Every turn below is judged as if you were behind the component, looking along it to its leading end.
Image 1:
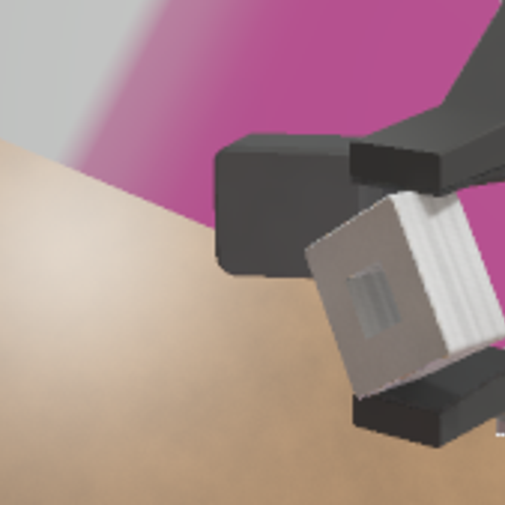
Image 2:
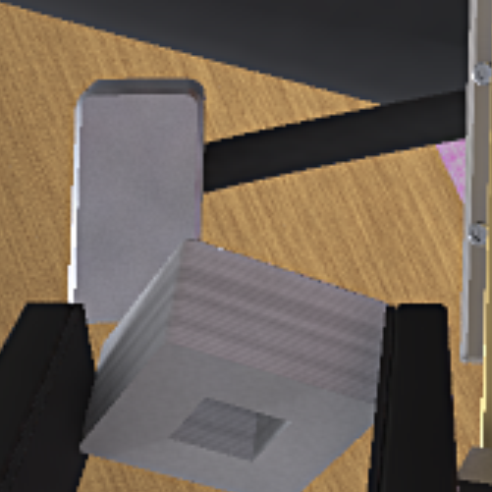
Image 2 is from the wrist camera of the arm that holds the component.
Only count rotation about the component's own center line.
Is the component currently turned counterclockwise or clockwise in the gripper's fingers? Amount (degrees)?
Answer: Clockwise, 32°

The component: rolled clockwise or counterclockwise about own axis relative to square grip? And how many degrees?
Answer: Clockwise, 32°
